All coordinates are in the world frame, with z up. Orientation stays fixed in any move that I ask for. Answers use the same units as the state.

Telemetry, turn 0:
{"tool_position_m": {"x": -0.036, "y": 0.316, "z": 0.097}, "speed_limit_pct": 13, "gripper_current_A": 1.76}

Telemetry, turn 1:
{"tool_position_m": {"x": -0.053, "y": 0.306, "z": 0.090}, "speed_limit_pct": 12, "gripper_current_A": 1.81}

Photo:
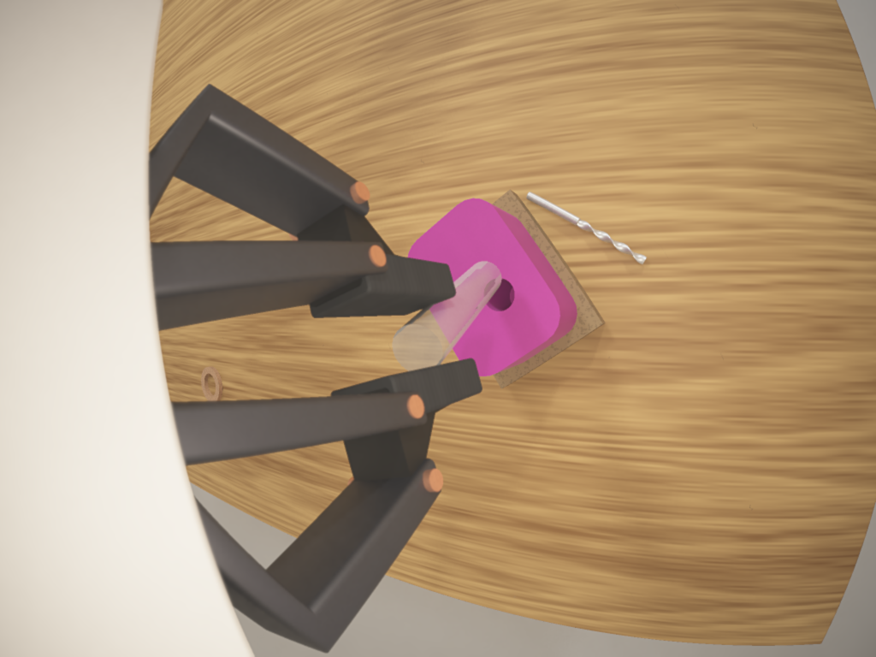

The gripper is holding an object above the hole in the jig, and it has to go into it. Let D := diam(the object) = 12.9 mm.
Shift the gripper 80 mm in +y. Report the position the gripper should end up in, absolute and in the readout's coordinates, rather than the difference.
{"x": -0.053, "y": 0.386, "z": 0.090}
